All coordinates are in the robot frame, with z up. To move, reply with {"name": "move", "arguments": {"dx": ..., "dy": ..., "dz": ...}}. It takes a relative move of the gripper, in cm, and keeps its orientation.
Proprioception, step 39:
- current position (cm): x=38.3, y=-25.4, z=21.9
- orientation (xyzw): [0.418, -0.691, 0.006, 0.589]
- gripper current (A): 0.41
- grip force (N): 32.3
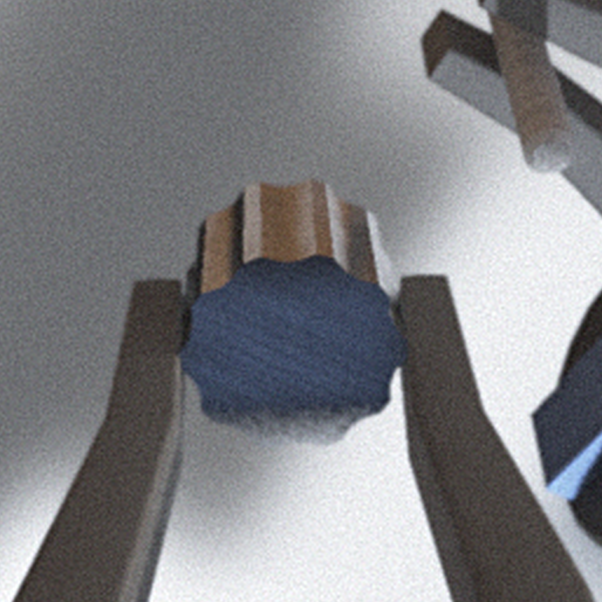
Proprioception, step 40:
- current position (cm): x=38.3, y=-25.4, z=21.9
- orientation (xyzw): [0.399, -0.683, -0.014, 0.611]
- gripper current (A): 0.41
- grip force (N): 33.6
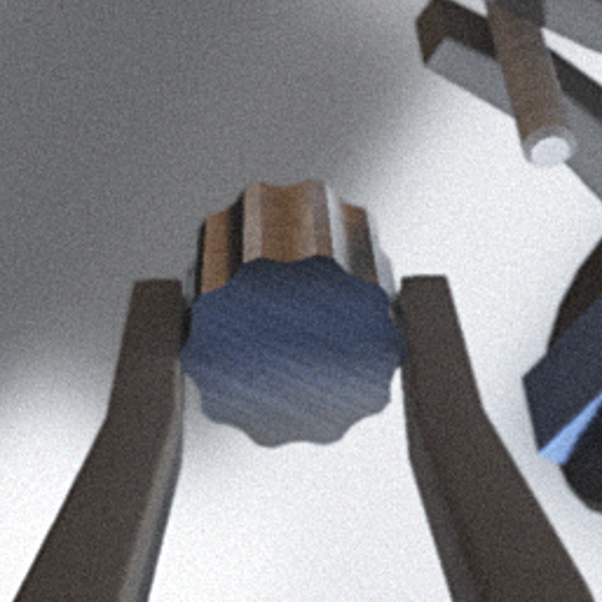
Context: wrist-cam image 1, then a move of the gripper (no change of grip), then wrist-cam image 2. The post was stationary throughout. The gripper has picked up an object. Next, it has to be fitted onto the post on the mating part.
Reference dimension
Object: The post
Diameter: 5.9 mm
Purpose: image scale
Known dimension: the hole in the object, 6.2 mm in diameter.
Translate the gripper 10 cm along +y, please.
{"name": "move", "arguments": {"dx": 0.0, "dy": 10.0, "dz": 0.0}}
